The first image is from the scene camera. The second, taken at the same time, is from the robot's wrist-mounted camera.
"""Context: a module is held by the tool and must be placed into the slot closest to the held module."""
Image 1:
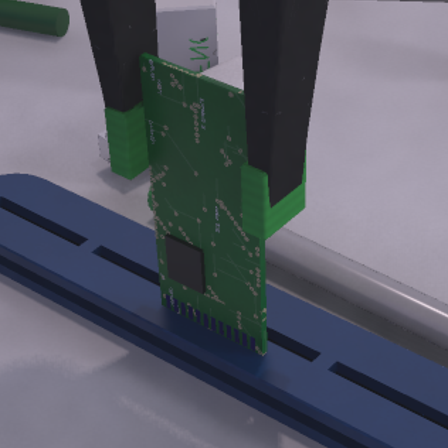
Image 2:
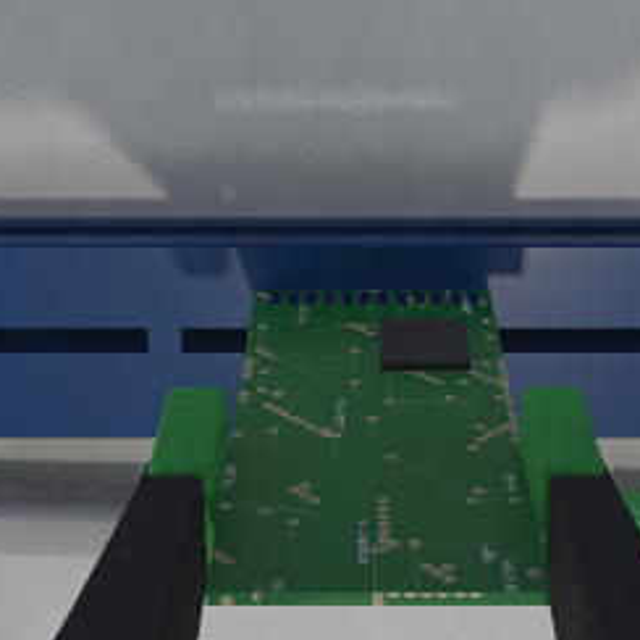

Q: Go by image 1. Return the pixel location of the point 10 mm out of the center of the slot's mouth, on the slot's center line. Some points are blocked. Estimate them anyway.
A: [259, 292]
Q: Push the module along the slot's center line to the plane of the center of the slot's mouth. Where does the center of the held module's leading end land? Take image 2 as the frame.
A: [372, 296]
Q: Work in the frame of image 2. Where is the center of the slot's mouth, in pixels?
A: [303, 340]
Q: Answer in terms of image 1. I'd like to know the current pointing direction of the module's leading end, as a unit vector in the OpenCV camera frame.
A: [0.08, 0.70, 0.71]
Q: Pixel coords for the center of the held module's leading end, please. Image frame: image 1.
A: [213, 328]
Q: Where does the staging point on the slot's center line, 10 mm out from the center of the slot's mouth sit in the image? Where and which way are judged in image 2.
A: [299, 379]
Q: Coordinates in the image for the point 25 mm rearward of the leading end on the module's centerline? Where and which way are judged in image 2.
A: [374, 398]
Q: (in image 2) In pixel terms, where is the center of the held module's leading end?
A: [372, 297]
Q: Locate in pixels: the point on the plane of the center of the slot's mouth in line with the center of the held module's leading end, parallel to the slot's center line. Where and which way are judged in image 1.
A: [213, 329]
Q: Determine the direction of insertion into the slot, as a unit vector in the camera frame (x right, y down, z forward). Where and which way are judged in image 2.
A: [0.00, -0.40, 0.92]
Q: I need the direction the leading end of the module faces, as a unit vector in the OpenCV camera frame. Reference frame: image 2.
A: [0.00, -0.40, 0.92]
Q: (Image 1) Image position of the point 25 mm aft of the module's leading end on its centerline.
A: [207, 230]
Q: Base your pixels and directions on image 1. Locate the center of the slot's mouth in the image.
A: [260, 330]
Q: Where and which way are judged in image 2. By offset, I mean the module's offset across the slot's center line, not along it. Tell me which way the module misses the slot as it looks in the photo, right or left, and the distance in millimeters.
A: Right, 7.7 millimeters
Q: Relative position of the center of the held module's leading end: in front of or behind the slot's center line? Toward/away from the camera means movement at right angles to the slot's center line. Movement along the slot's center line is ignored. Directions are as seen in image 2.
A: In front
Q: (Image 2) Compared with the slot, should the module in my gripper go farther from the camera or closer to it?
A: It should go farther from the camera.
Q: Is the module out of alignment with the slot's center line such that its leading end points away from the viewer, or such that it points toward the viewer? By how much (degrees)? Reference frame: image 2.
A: 0°
